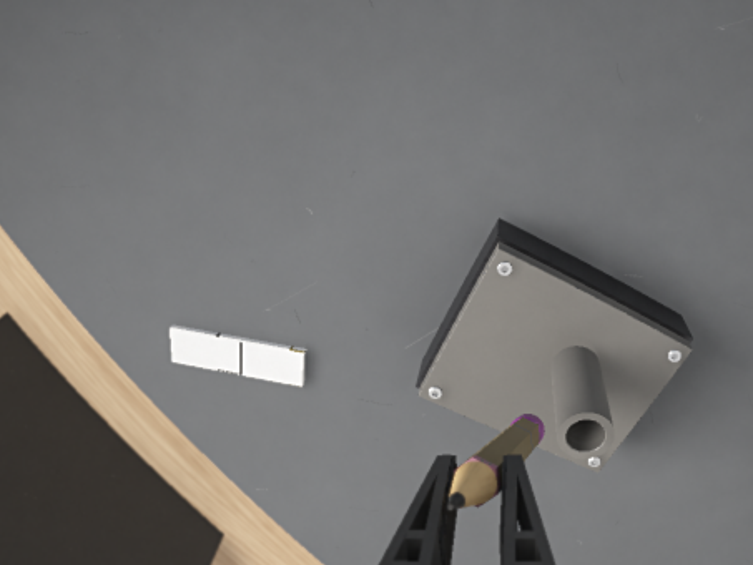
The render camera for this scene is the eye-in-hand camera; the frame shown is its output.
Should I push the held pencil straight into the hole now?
Not yet. Tilt the held pencil's tail end 6 degrees right and 28 degrees farther from the camera, pivoting on its leading end. Move the held pencil 17.8 mm right and 16.6 mm farther from the camera. Then guide it straight in.
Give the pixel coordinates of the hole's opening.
[585, 436]
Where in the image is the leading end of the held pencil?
[528, 429]
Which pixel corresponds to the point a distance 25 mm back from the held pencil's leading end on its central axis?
[514, 443]
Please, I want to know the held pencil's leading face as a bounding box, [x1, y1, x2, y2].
[515, 416, 541, 442]
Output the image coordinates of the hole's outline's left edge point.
[566, 438]
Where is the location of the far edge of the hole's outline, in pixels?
[586, 452]
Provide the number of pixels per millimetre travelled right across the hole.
3.0
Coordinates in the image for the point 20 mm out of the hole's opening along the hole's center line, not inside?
[591, 474]
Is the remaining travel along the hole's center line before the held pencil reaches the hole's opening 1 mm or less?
No
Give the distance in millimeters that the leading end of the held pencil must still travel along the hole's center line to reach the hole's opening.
16.1 mm
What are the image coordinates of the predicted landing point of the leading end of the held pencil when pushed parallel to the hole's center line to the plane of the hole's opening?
[527, 400]
